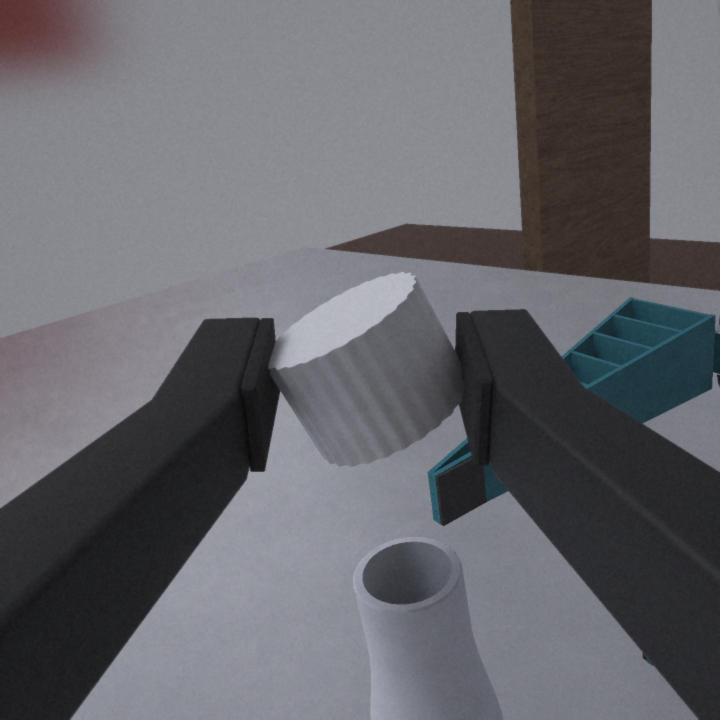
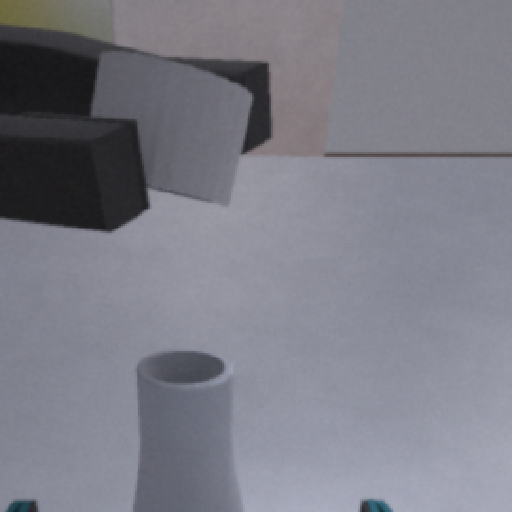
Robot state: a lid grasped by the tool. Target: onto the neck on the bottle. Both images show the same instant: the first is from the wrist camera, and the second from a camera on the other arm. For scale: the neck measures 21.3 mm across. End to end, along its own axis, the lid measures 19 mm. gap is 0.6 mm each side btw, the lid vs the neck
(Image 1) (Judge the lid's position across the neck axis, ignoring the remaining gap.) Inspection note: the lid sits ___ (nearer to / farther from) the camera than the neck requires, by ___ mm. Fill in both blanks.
Nearer to, 3 mm
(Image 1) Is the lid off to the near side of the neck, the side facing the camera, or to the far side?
near
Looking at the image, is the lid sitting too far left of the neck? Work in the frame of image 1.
No
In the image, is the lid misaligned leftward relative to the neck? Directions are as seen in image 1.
No
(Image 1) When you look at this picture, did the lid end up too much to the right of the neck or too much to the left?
right
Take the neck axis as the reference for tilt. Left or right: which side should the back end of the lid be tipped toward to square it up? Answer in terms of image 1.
Right
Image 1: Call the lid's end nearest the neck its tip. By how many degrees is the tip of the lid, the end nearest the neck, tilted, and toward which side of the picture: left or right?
18° to the right
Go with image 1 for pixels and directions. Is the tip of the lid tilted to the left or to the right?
The tip is tilted to the right.
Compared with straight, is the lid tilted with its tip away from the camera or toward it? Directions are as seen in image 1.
It's tilted with its tip toward the camera.
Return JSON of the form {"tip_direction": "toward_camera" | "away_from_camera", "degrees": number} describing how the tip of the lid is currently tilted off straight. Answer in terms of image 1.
{"tip_direction": "toward_camera", "degrees": 4}
